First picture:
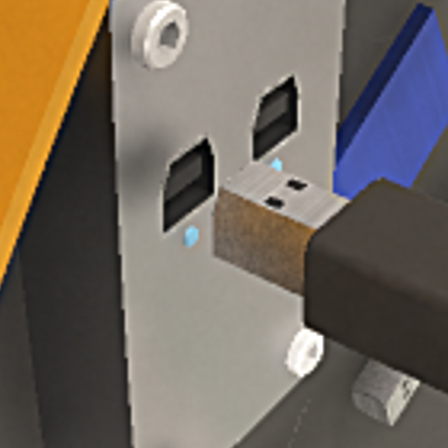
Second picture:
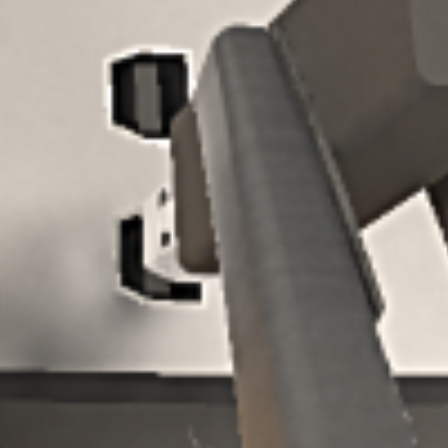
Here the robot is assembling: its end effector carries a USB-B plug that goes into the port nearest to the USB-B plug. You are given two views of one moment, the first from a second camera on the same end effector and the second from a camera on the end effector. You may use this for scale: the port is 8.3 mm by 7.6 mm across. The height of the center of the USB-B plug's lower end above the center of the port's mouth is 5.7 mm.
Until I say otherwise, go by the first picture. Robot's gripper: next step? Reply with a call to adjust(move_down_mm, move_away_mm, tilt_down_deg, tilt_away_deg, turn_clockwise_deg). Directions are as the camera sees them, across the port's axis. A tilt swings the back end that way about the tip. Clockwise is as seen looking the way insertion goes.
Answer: adjust(-0.1, -0.1, 0, 0, 0)
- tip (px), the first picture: x=235, y=203
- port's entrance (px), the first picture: x=188, y=182
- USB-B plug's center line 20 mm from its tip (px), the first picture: x=414, y=282
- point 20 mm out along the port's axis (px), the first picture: x=360, y=258
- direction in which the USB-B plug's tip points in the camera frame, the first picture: [-0.87, -0.36, 0.34]
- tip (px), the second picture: x=182, y=238
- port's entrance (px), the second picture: x=159, y=255
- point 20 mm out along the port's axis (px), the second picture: x=242, y=189
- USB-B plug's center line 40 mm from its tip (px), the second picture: x=382, y=75
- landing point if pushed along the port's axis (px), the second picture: x=160, y=255
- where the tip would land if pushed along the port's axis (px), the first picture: x=188, y=182
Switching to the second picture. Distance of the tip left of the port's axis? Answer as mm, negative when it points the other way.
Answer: -0.1
